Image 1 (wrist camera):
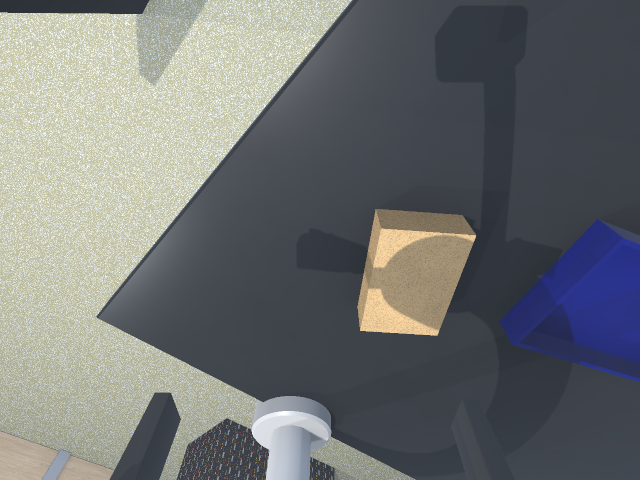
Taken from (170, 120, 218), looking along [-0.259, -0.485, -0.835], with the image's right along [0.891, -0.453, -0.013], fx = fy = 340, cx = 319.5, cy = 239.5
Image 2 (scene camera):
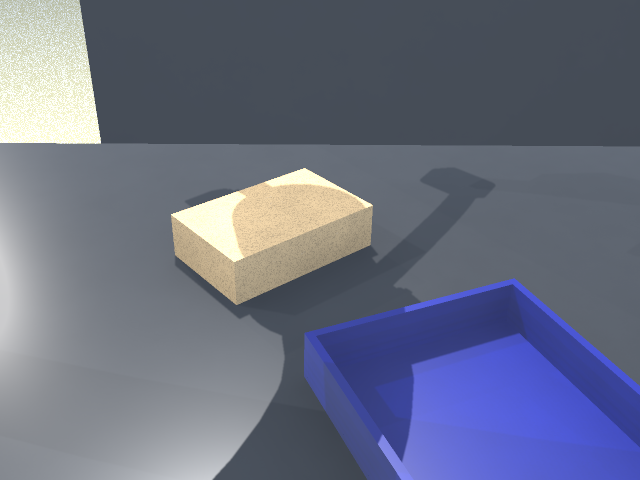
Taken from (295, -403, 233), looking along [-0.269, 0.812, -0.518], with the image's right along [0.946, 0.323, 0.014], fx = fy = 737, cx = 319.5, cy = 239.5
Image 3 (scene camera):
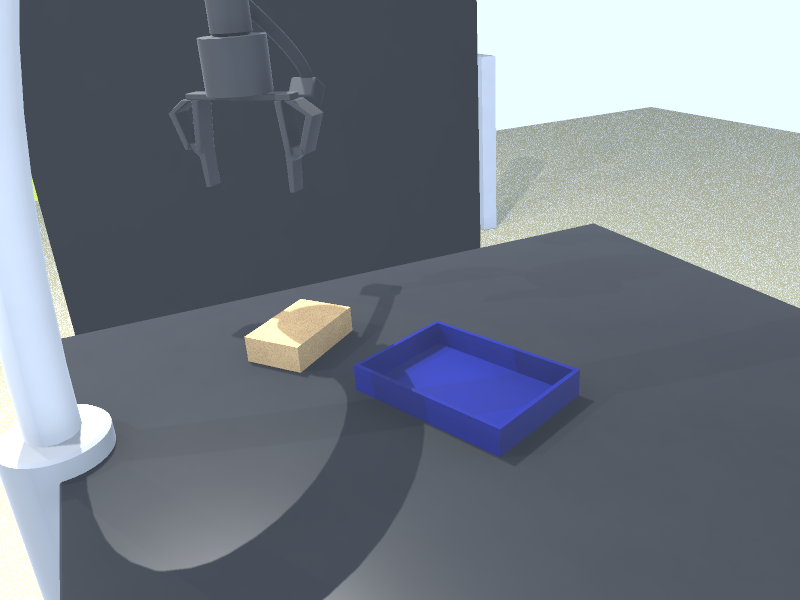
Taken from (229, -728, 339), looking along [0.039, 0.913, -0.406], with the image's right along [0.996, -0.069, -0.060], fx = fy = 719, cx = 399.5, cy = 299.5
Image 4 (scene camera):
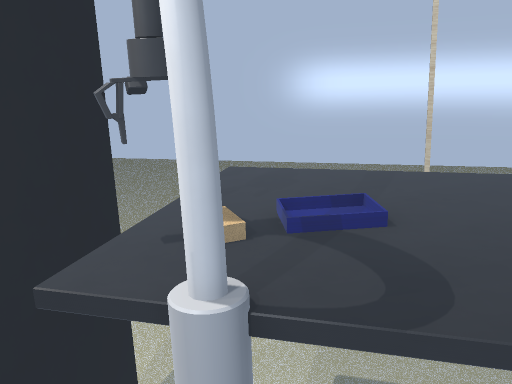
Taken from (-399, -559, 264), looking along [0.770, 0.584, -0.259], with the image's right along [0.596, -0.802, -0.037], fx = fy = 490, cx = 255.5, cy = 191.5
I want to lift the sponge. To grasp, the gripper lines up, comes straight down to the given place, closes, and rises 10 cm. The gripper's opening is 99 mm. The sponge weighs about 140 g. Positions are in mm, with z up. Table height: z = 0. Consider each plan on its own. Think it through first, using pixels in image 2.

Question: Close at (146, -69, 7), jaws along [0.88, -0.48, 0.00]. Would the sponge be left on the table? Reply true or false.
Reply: Open fingertips: (208, 215) and (314, 283)
Their height above the table: 7 mm
Way in: clear.
The fingers overlap it by 21 mm from their tips.
Width at the pads: 63 mm
Once gripped, the pads press on it head-on.
Weight: about 140 g
Center of mass: (273, 230), 12 mm horizontally from the middle of where it's gripped
The pads can hold that.
Answer: false

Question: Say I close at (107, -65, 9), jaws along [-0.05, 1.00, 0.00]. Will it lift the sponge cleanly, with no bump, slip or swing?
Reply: Open fingertips: (162, 273) and (230, 192)
Their height above the table: 9 mm
Way in: clear.
The fingers overlap it by 19 mm from their tips.
They meet a corner or a slope.
That's too steep for friction to hold.
Answer: No

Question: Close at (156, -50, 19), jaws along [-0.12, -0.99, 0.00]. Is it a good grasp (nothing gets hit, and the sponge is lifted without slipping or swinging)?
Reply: Open fingertips: (242, 256) and (322, 182)
Their height above the table: 19 mm
Way in: a finger hits the sponge at (254, 248).
Answer: No.

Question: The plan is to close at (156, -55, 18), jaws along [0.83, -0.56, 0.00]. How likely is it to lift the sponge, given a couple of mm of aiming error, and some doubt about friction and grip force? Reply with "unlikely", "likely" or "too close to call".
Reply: Open fingertips: (237, 190) and (334, 259)
Their height above the table: 18 mm
Way in: clear.
The fingers overlap it by 10 mm from their tips.
Width at the pads: 63 mm
Once gripped, the pads press on it head-on.
Weight: about 140 g
Center of mass: (273, 230), 5 mm horizontally from the middle of where it's gripped
The pads can hold that.
Answer: likely
